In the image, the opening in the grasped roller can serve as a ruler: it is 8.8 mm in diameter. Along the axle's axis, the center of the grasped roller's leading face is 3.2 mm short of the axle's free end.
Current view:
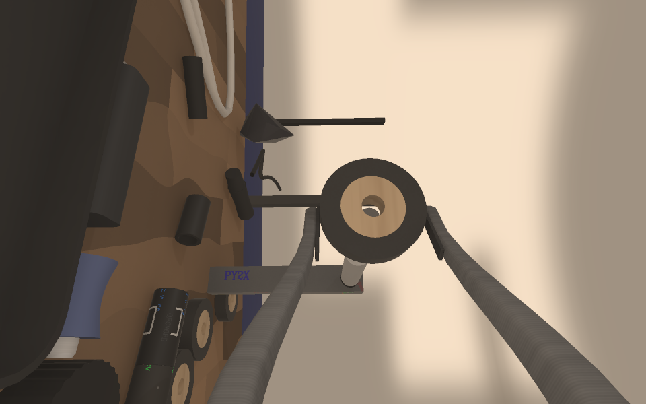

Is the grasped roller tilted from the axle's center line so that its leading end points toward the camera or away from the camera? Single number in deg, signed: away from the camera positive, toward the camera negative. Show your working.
If it were straight, the grasped roller would be seen about 21° from end-on
It's seen about 21° from end-on
Its rear end leans 21 - 21 = 0°
So: 0

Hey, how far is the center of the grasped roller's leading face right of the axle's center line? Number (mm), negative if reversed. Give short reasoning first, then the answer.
Leading end at (369, 214), axle at (369, 217)
Gap along the axis ≈ 3.2 mm
Pushed straight on, it lands at (368, 217)
Its miss has a component of 1.1 px left
Scale that way ≈ 2.45 px/mm
Offset = 1.1 / 2.45 = 0.4 mm
So: -0.4
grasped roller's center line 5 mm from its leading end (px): (371, 210)
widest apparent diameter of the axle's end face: 21 px
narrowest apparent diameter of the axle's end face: 19 px
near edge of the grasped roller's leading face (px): (354, 261)
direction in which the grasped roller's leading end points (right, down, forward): [-0.02, 0.36, 0.93]
